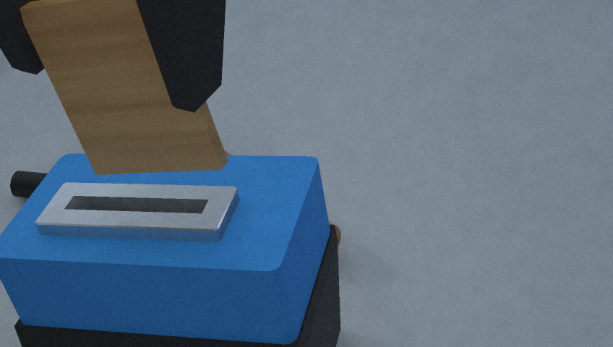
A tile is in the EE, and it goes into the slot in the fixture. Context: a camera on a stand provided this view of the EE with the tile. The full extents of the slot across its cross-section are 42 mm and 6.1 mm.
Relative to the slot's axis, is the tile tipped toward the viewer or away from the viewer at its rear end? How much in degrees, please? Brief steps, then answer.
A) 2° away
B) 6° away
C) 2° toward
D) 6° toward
If it were straight, the tile would be seen about 57° from end-on
It's seen about 63° from end-on
Its rear end leans 63 - 57 = 6° away from the viewer, so its leading end points toward the viewer
Answer: B
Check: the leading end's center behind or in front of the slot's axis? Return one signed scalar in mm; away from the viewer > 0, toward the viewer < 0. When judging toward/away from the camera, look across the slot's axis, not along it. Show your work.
Leading end at (160, 168), slot at (135, 204)
Gap along the axis ≈ 13.4 mm
Pushed straight in, it lands at (172, 207)
Its miss has a component of 14.3 px toward the viewer
Scale that way ≈ 2.07 px/mm
Offset = 14.3 / 2.07 = 6.9 mm
Answer: -6.9
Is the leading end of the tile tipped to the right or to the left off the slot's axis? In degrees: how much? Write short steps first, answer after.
Leading end at (160, 168)
30 mm back along its center line: (117, 68)
If it were straight, that would be at (129, 70)
The difference has a component of 10.7 px to the left
At about 4.12 px/mm, that's 10.7 / 4.12 = 2.6 mm
Its rear end leans asin(2.6 / 30) = 5° that way, so its leading end points to the right
Answer: Right, 5°
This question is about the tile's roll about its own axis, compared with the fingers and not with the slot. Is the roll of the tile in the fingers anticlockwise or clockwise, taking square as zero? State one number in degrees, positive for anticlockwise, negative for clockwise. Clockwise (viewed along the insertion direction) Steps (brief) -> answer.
Across its leading end, its midline runs from (99, 171) to (225, 165)
Square in the fingers, that would run from (104, 165) to (220, 171)
So it's rolled about 8° anticlockwise
Answer: 8
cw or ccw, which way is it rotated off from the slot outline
cw
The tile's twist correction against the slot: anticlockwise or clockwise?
The twist correction is anticlockwise.
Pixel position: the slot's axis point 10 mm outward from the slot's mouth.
(125, 175)
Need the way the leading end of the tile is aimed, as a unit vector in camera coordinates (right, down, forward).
[0.26, 0.82, 0.51]
